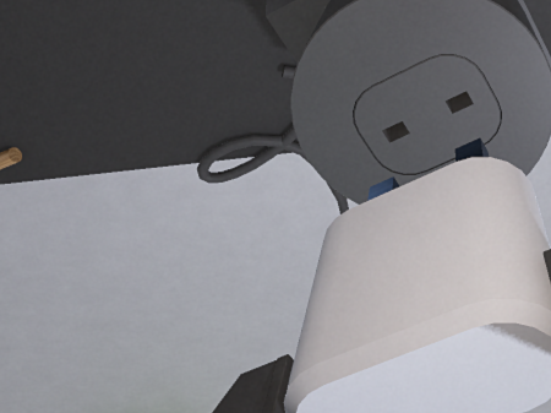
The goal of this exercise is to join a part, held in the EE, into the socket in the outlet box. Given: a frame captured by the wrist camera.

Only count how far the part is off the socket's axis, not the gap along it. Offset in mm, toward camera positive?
11 mm
